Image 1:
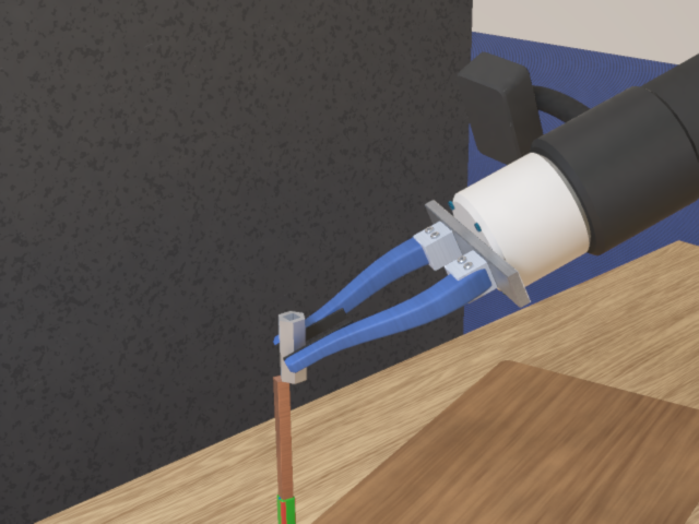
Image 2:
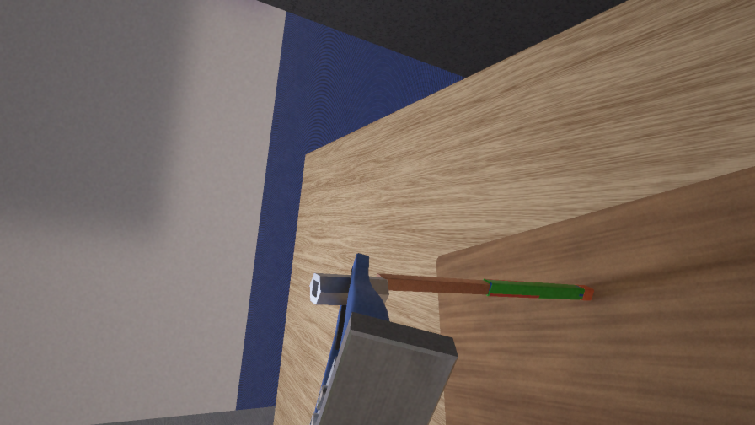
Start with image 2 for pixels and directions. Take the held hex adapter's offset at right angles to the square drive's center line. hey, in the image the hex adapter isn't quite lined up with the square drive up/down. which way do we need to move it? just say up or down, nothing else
up

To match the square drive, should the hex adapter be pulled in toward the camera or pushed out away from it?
Pushed out

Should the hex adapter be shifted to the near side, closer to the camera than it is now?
No

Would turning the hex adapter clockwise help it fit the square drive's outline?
Yes.

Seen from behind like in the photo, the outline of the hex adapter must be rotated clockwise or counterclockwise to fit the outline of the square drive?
clockwise
